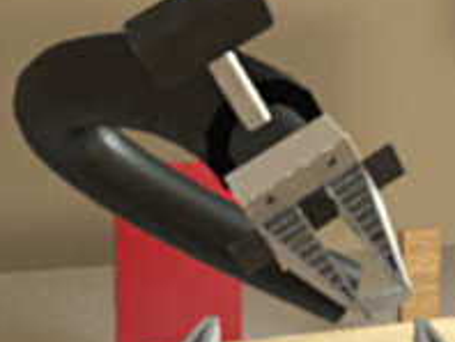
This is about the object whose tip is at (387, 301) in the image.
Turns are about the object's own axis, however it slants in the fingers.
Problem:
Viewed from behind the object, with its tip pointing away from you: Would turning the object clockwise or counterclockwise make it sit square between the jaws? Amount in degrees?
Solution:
15° clockwise
